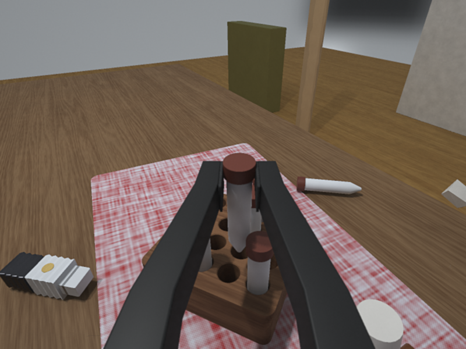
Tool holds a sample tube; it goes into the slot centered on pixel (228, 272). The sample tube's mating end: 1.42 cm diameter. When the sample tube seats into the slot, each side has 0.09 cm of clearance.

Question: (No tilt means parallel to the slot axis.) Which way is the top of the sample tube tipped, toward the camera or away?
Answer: toward
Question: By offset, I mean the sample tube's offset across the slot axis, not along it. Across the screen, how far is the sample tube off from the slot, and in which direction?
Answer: 7 mm to the right
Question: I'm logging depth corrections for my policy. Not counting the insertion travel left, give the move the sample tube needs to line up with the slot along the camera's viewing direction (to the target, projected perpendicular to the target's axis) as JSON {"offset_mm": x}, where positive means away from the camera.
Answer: {"offset_mm": -3}
